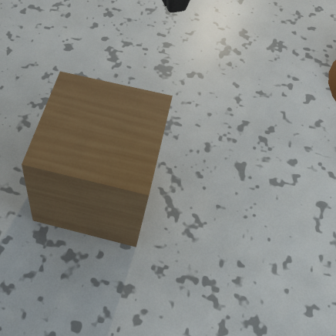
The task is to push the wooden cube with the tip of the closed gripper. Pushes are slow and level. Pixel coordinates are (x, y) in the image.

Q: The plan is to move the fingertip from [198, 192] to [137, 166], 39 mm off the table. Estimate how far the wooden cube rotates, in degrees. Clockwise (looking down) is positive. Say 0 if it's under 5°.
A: 0
